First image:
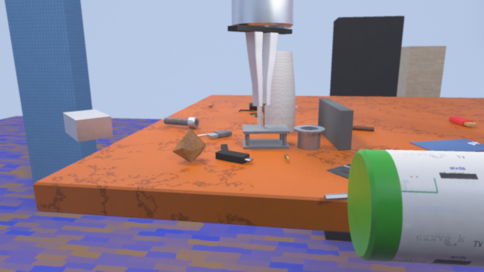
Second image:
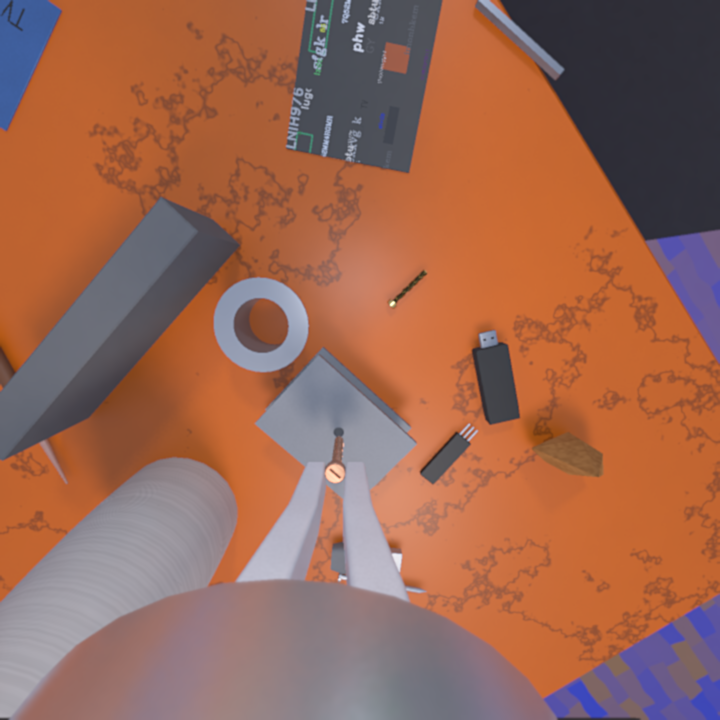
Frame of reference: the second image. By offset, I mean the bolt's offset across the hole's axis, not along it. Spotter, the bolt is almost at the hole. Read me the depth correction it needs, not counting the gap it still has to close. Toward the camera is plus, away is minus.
+3.1 mm

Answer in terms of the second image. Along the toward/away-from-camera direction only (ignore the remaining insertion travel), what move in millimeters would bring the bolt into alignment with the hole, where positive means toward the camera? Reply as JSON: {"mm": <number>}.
{"mm": 3.1}
